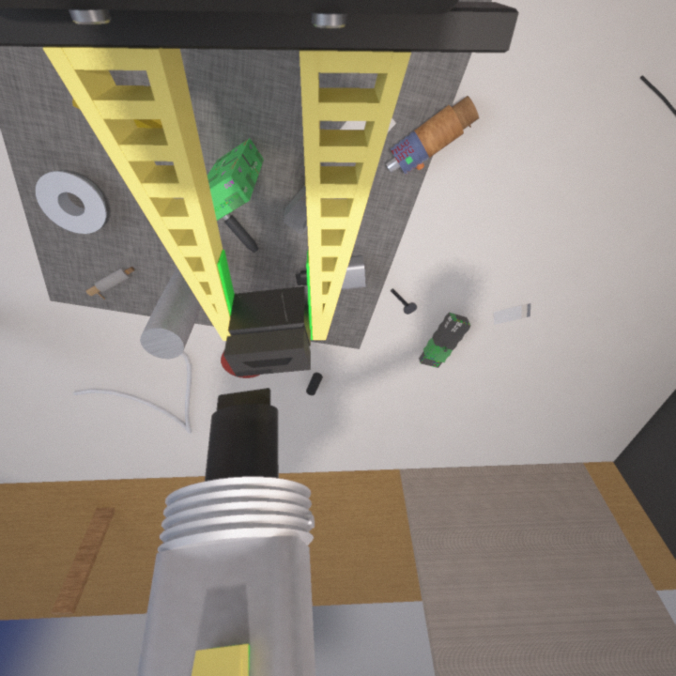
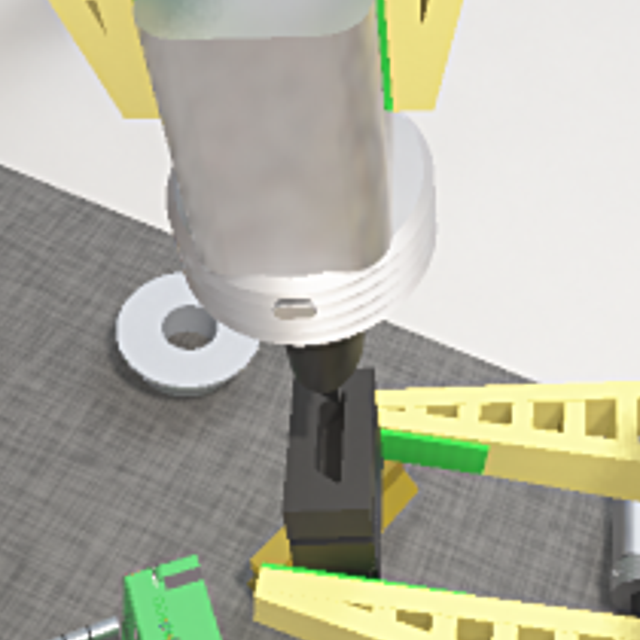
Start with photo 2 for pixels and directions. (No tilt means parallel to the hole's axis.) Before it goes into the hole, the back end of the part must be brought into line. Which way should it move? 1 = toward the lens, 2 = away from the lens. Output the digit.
2
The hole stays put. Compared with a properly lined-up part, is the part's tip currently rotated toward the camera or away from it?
The tip is rotated 3° away from the camera.
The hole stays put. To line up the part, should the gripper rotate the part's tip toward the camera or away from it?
Rotate the tip 3° toward the camera.
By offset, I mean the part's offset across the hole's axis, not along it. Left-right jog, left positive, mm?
1.4 mm
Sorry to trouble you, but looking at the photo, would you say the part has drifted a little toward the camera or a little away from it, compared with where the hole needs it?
away
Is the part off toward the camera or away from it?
away
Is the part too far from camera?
Yes
